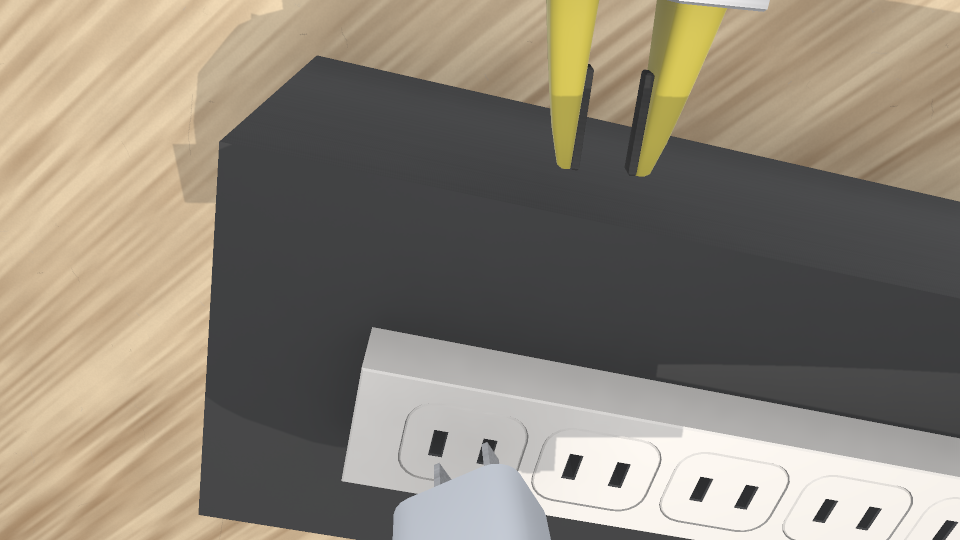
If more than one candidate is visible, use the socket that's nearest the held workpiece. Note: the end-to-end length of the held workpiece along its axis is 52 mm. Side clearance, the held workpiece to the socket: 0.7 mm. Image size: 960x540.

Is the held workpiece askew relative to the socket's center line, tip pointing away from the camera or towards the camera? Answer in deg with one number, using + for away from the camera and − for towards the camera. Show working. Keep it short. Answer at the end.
Tip at [466, 461]
20 mm back along its center line: [471, 528]
If it were straight, that would be at [464, 527]
The difference has a component of 1.0 px away from the camera
At about 3.37 px/mm, that's 1.0 / 3.37 = 0.3 mm
Its rear end leans asin(0.3 / 20) = 1° that way, so its tip points towards the camera
Answer: -1
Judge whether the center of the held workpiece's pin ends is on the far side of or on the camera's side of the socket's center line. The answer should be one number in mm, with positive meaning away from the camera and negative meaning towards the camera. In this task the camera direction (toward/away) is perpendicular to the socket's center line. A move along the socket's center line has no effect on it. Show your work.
Tip at [466, 461], socket at [462, 448]
Gap along the axis ≈ 9.8 mm
Pushed straight in, it lands at [466, 433]
Its miss has a component of 14.4 px towards the camera
Scale that way ≈ 3.07 px/mm
Offset = 14.4 / 3.07 = 4.7 mm
Answer: -4.7
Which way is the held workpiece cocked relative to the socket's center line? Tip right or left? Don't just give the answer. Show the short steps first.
Tip at [466, 461]
20 mm back along its center line: [471, 528]
If it were straight, that would be at [464, 527]
The difference has a component of 7.1 px right
At about 4.69 px/mm, that's 7.1 / 4.69 = 1.5 mm
Its rear end leans asin(1.5 / 20) = 4° that way, so its tip points left
Answer: Left
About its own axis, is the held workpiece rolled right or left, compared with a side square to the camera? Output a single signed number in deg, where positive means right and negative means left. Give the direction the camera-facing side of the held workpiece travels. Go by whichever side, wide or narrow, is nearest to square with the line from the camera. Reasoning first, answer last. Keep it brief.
Across its tip, its midline runs from [439, 472] to [492, 449]
Square to the camera, that would run from [436, 463] to [495, 458]
So it's rolled about 24° left
Answer: -24
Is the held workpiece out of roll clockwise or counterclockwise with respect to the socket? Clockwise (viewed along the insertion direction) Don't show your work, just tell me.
Counterclockwise
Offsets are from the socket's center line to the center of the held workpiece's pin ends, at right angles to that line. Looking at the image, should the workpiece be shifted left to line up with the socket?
Yes
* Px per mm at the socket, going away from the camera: 3.0
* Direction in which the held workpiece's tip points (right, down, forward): [-0.07, -0.47, 0.88]
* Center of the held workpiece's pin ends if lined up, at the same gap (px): [461, 475]
